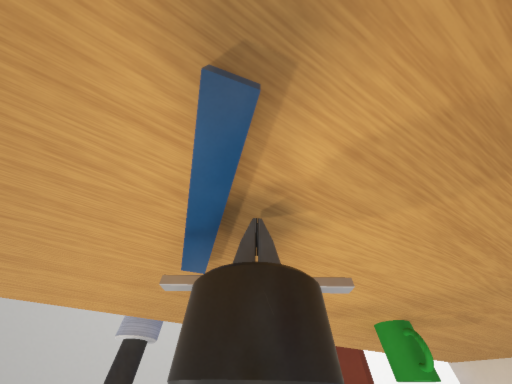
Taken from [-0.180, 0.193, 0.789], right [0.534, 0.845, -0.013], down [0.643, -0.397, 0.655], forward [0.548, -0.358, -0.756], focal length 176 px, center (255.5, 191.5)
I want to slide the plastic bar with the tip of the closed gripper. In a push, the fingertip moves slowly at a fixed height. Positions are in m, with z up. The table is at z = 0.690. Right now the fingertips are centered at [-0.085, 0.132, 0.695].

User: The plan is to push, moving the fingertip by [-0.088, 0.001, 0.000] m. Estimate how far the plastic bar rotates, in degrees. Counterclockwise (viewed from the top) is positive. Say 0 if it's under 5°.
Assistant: 22

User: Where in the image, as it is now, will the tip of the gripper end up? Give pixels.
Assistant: [173, 131]
